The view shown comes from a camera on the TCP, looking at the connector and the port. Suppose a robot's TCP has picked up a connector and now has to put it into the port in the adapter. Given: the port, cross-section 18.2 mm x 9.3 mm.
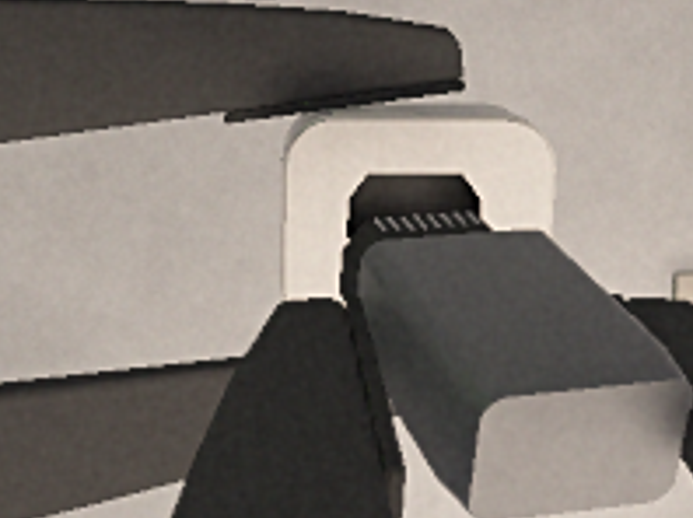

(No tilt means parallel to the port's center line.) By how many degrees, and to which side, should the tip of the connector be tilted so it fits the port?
15.4° to the right
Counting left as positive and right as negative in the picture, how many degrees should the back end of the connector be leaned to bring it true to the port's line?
15.4°
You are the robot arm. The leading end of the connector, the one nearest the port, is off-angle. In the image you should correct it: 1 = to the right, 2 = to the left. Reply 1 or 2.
1
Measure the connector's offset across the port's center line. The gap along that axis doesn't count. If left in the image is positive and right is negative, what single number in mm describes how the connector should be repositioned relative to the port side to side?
-2.5 mm
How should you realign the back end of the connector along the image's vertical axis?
Tilt it up
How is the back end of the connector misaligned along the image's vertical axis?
Tilted down
